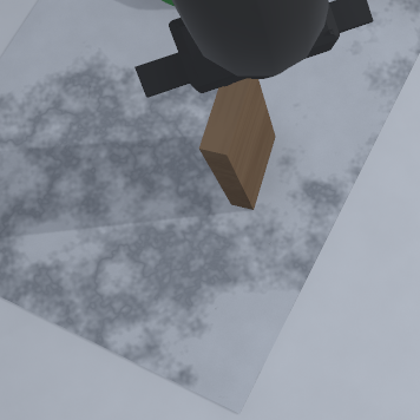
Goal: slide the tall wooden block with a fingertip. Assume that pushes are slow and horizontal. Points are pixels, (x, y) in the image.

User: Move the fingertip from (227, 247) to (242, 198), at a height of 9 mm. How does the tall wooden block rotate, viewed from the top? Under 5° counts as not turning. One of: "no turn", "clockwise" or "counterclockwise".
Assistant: no turn

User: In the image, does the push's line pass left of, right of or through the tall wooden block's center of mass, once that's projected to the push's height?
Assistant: Through it

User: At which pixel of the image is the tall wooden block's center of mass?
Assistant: (241, 141)

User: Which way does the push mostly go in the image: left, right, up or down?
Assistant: up
